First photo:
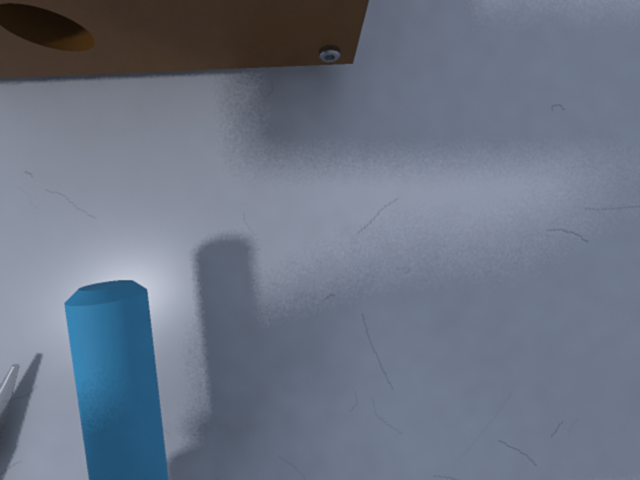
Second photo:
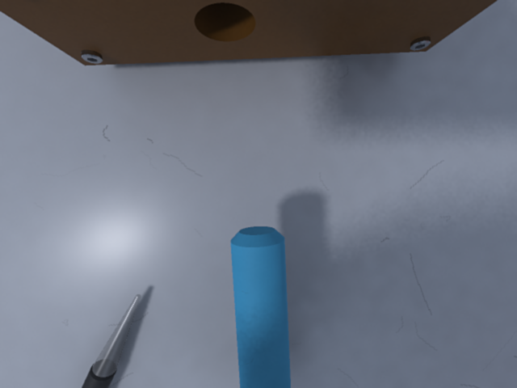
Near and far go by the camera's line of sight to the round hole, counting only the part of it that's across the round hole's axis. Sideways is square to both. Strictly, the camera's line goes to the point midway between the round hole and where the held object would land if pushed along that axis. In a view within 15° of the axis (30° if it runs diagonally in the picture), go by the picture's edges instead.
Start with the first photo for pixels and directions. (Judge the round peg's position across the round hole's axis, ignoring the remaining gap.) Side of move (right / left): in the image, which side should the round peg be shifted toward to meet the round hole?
Left
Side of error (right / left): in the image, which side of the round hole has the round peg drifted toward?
Right
